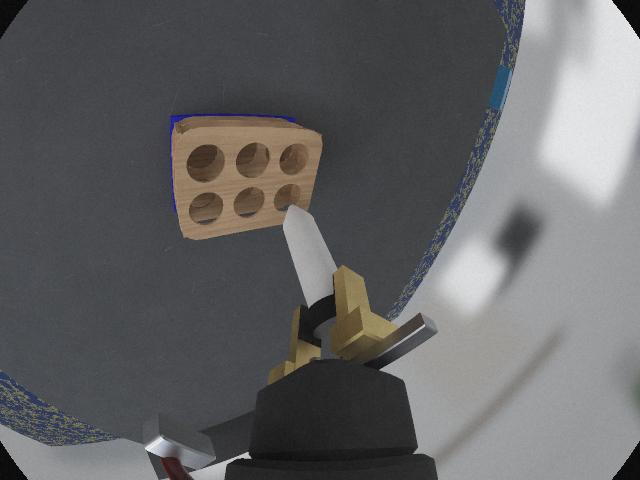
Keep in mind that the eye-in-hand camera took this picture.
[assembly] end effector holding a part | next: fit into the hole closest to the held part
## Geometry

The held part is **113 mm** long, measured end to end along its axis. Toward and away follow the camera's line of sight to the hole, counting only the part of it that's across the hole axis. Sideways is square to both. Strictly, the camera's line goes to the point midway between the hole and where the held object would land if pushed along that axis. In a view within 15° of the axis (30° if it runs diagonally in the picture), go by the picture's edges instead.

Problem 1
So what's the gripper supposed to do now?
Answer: Tilt the part's rear end 15° toward the top of the picture and 8° further from the camera, pivoting on its tip. Move the part 3.4 mm toward the top of the picture and 6.7 mm nearer to the camera. Then guide it straight in.
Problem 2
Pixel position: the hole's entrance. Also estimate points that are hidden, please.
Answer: (288, 198)
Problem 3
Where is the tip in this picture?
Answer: (292, 207)
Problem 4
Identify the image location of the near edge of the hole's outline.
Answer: (279, 189)
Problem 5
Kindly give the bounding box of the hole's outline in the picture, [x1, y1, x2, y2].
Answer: [273, 183, 301, 212]
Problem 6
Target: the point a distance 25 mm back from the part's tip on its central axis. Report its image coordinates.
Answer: (299, 225)
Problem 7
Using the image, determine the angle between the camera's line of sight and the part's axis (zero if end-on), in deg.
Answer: 38
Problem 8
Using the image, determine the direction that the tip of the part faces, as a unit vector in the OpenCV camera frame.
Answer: [-0.31, -0.67, 0.67]
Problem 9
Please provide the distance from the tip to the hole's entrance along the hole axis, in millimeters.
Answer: 4.8
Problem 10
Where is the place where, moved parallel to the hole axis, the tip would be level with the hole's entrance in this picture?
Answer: (289, 205)
